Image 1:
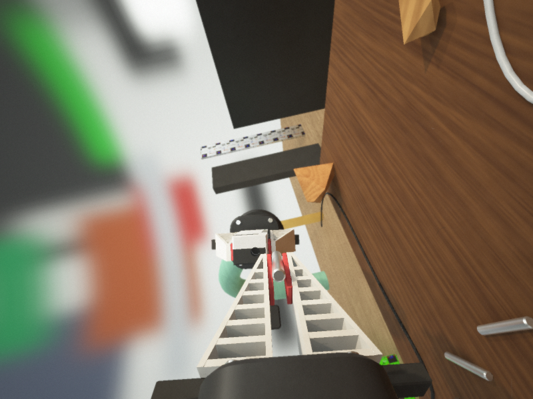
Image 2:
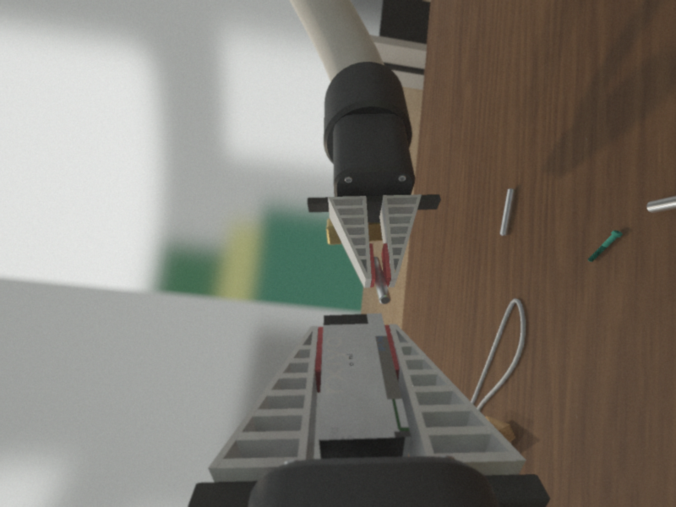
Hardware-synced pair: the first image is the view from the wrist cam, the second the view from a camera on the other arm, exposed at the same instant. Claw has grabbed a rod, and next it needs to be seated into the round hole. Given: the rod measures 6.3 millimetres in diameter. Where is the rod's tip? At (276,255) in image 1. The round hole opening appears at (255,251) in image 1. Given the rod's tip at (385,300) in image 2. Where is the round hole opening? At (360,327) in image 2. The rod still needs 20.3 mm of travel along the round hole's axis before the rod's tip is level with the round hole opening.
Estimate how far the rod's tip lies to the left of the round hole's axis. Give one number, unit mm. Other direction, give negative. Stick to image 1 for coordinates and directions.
-15.3
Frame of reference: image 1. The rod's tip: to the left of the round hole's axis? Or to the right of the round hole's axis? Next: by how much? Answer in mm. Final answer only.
right, 15.3 mm
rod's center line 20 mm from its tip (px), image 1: (277,263)
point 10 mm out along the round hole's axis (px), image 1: (254,254)
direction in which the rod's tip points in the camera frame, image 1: [0.02, 0.03, 1.00]
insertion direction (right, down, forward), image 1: [0.02, 0.07, 1.00]
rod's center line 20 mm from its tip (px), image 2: (379,279)
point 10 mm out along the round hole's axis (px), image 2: (358,313)
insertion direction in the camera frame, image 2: [0.02, 0.46, -0.89]
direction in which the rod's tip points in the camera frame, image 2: [0.02, 0.49, -0.87]
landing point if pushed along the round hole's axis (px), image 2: (392,326)
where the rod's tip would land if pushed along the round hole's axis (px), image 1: (275,250)
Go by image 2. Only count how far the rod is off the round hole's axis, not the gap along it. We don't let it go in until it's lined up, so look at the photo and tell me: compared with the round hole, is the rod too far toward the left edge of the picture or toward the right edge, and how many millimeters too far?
Toward the right edge, 15.0 mm
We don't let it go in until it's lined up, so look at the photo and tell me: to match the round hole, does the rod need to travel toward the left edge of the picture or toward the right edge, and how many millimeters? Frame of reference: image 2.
Toward the left edge, 15.0 mm
